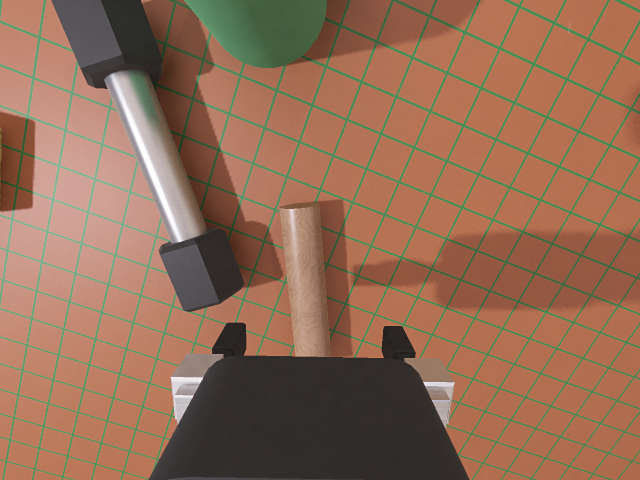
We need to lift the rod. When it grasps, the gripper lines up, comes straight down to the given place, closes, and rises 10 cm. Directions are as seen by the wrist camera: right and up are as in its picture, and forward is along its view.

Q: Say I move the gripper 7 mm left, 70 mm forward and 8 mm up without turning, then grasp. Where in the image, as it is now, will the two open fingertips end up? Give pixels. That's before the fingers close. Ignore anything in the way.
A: (259, 296) and (353, 298)

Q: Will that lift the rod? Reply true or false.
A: true
